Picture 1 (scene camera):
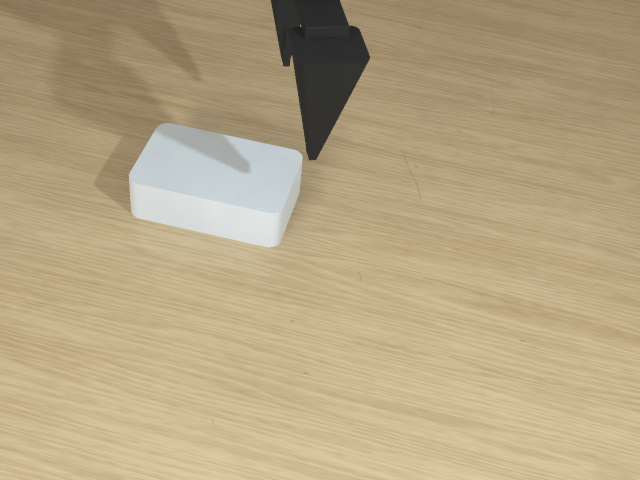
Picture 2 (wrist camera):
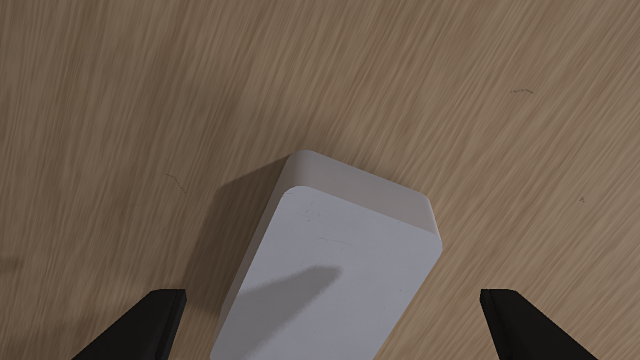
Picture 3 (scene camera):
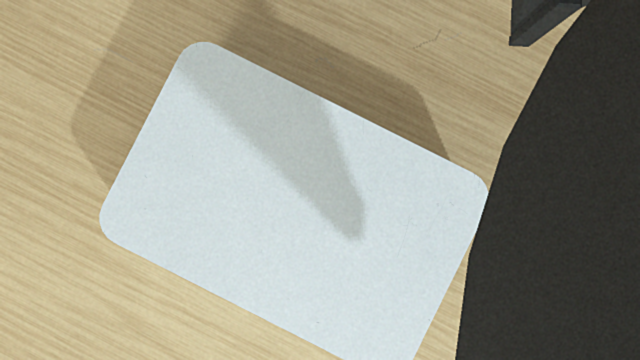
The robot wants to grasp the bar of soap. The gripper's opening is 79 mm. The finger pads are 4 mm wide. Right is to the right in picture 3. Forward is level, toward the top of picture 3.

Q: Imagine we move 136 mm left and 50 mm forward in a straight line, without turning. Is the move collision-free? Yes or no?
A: Yes
